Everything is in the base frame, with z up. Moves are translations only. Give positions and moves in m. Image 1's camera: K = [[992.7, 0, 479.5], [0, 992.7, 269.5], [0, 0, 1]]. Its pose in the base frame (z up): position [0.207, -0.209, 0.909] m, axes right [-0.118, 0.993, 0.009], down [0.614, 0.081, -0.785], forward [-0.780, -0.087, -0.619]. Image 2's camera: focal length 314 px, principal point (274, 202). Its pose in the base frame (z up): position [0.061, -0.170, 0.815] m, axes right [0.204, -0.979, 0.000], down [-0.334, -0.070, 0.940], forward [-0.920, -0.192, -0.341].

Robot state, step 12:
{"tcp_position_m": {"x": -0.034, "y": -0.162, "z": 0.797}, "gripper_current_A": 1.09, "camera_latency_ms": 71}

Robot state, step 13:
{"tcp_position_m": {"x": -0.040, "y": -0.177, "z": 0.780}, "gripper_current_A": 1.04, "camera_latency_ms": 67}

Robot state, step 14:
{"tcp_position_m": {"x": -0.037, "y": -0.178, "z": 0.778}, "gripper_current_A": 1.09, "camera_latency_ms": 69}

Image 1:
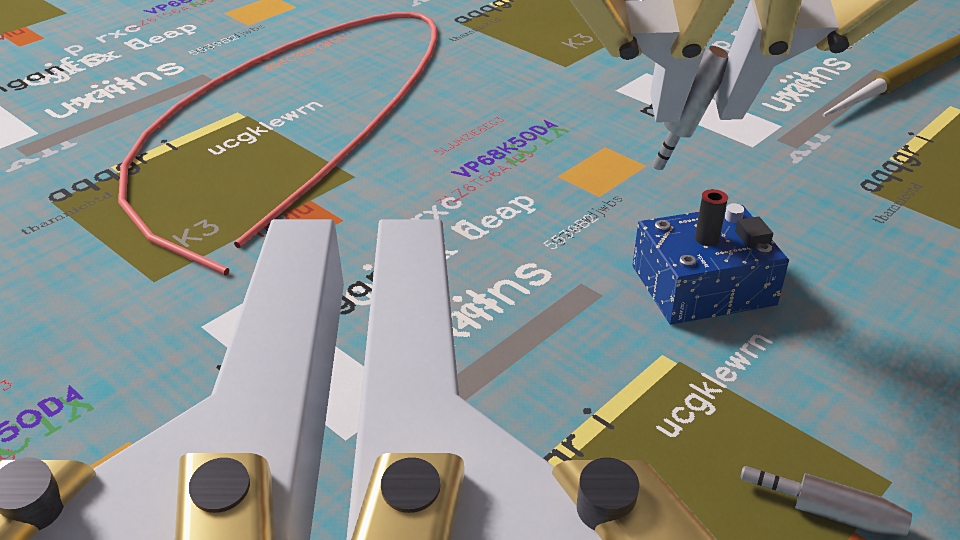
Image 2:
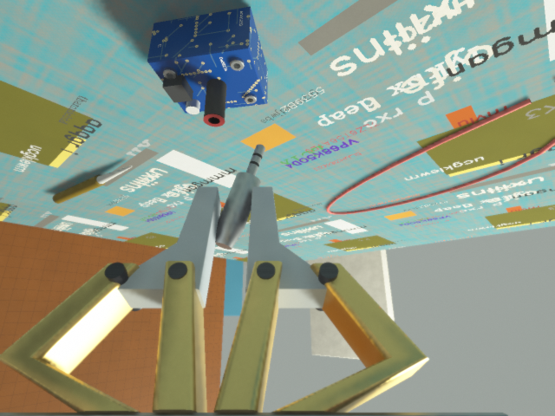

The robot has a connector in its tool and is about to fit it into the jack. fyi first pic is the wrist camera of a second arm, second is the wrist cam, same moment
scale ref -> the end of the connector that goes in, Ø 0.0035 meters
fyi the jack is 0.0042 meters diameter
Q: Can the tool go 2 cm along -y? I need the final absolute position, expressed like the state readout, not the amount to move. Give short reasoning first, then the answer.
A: Now at {"x": -0.037, "y": -0.178, "z": 0.778}
Move by {"x": 0.000, "y": -0.020, "z": 0.000}
x: -0.037 + 0.000 = -0.037
y: -0.178 - 0.020 = -0.198
z: 0.778 + 0.000 = 0.778
Answer: {"x": -0.037, "y": -0.198, "z": 0.778}

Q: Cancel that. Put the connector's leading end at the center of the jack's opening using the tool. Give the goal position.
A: {"x": -0.035, "y": -0.161, "z": 0.771}

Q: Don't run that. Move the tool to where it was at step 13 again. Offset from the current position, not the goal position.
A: {"x": -0.003, "y": 0.001, "z": 0.002}
